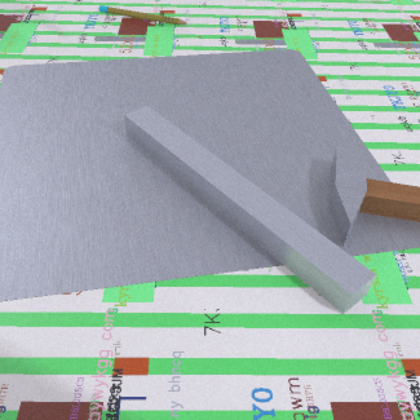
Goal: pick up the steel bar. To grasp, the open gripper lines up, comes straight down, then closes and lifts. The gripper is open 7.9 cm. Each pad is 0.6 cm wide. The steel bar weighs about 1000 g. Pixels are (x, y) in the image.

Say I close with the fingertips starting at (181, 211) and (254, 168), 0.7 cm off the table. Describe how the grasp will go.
It's held firmly, and lifts cleanly.
